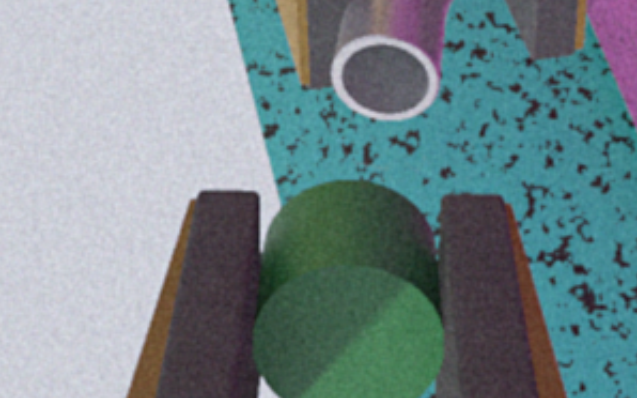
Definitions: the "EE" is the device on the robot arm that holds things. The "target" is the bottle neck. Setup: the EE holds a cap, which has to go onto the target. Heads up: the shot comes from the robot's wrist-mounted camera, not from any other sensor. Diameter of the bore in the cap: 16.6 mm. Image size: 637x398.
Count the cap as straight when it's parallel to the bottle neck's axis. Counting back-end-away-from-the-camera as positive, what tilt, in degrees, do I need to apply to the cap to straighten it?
10 degrees
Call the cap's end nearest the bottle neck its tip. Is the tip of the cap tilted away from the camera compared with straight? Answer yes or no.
yes
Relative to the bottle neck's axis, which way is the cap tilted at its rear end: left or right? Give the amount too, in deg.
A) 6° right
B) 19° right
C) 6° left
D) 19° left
A
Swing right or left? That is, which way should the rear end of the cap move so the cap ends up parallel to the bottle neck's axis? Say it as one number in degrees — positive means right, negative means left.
-6
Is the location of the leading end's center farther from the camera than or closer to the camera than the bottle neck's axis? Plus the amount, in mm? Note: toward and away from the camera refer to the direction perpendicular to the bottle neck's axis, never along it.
farther, 4 mm
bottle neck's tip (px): (385, 79)
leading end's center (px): (349, 252)
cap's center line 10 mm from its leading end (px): (348, 313)
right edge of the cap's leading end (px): (435, 262)
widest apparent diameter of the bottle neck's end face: 109 px
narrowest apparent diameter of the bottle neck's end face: 84 px
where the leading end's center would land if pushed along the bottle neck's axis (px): (374, 102)
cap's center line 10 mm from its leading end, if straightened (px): (338, 324)
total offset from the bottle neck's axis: 4 mm
